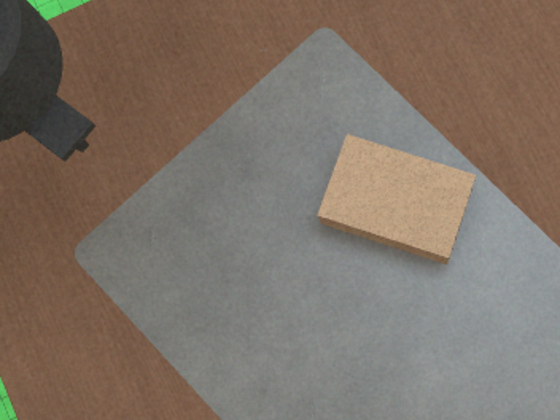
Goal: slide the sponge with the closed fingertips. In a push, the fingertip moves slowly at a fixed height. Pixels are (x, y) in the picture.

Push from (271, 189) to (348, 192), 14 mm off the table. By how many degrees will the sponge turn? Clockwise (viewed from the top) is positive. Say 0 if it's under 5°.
0
